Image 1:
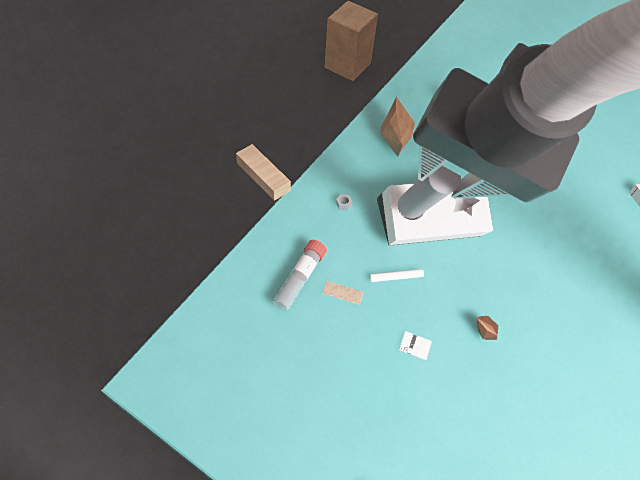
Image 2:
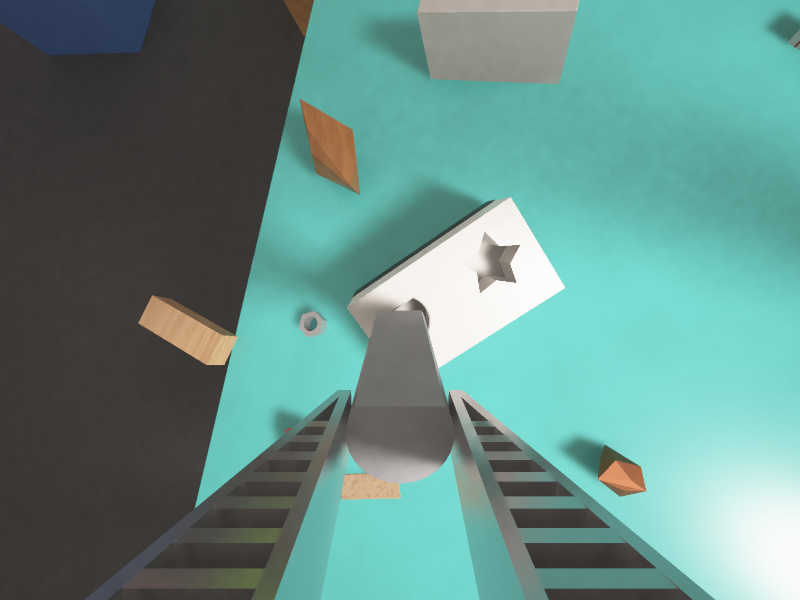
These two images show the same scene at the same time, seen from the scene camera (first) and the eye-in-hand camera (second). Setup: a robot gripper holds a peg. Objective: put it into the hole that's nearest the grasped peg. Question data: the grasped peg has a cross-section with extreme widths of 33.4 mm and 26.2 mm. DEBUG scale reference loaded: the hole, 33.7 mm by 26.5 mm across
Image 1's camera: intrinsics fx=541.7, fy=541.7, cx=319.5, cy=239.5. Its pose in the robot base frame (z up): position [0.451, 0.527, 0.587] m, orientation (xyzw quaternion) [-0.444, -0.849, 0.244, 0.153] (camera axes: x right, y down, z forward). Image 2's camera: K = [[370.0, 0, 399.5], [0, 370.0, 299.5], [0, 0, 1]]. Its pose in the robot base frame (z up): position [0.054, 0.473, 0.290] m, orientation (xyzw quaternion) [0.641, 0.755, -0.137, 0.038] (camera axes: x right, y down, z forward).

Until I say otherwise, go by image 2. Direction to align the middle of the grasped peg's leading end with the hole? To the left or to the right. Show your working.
Leading end at [399, 324], hole at [403, 321]
Gap along the axis ≈ 5.1 mm
Pushed straight in, it lands at [399, 322]
Its miss has a component of 3.7 px to the left
Scale that way ≈ 1.51 px/mm
Offset = 3.7 / 1.51 = 2.5 mm
Answer: Right
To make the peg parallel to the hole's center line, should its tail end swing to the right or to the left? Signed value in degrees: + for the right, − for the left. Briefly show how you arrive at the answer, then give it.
Leading end at [399, 324]
50 mm back along its center line: [399, 350]
If it were straight, that would be at [399, 350]
The difference has a component of 0.0 px to the left
At about 1.94 px/mm, that's 0.0 / 1.94 = 0.0 mm
Its tail end leans asin(0.0 / 50) = 0° that way
Answer: 0
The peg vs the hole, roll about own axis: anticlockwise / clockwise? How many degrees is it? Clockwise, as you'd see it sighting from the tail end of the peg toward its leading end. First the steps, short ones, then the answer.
Across its leading end, its midline runs from [374, 324] to [425, 324]
Matched to the hole, that would run from [378, 338] to [421, 310]
So it's rolled about 34° clockwise
Answer: 34° clockwise
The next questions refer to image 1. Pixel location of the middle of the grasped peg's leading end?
[410, 205]
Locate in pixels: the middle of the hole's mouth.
[411, 206]
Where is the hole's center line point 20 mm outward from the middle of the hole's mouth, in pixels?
[416, 203]
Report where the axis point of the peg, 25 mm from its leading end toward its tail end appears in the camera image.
[416, 200]
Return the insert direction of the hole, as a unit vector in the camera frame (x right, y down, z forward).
[-0.10, 0.15, 0.98]
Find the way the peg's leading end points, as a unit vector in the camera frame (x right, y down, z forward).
[-0.10, 0.15, 0.98]
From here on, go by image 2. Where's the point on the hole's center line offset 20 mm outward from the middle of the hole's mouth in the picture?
[403, 330]
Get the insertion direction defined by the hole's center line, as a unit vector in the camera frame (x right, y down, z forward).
[0.00, -0.20, 0.98]
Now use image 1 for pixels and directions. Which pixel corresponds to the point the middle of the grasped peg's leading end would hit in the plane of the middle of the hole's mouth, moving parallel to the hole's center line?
[409, 206]
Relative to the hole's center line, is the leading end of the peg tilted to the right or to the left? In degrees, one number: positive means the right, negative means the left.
0
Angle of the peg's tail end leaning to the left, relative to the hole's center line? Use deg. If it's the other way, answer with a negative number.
0
